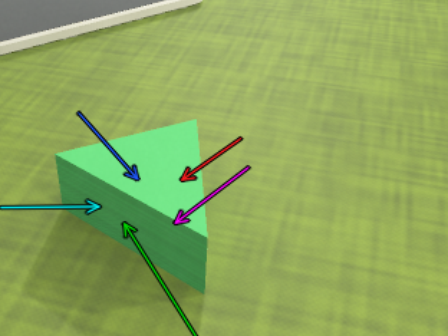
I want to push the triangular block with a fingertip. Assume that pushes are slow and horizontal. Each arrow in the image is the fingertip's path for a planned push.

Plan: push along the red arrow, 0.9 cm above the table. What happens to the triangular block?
It slides, and turns counterclockwise by about 20° (seen from above).
